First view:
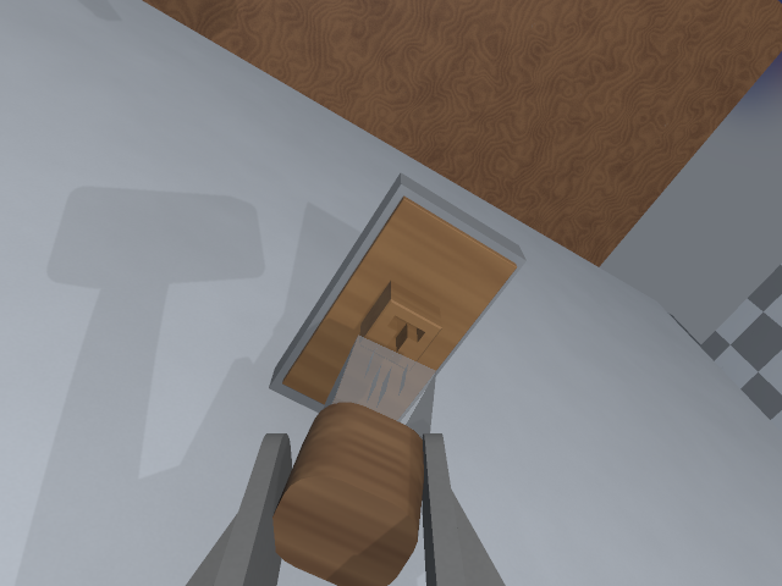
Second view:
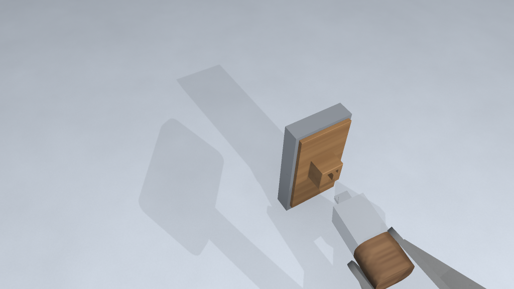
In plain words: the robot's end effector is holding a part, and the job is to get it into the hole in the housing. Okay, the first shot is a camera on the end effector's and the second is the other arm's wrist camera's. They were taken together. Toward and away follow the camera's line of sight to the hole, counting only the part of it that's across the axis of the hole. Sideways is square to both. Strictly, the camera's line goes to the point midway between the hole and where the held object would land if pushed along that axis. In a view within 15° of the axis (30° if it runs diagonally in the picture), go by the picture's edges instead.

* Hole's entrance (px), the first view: (400,337)
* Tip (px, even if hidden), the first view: (384,368)
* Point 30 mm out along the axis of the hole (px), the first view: (402,416)
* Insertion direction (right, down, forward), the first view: [0.00, -0.44, 0.90]
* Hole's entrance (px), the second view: (331,176)
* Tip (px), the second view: (340,196)
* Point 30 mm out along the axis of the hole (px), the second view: (367,217)
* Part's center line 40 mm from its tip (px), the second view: (382,261)
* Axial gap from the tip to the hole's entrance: 11.7 mm
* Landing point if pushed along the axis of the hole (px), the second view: (326,181)
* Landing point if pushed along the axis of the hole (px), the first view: (385,340)
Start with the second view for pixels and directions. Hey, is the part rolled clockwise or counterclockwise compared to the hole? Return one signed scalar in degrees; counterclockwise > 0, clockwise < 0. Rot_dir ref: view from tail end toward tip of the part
8
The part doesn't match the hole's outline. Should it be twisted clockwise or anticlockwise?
clockwise
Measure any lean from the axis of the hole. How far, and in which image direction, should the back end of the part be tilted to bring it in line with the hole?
7° to the right
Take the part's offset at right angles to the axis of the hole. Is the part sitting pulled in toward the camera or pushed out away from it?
Pushed out away from the camera, 1.1 mm.
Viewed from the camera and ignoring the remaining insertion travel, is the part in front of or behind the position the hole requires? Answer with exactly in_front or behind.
behind
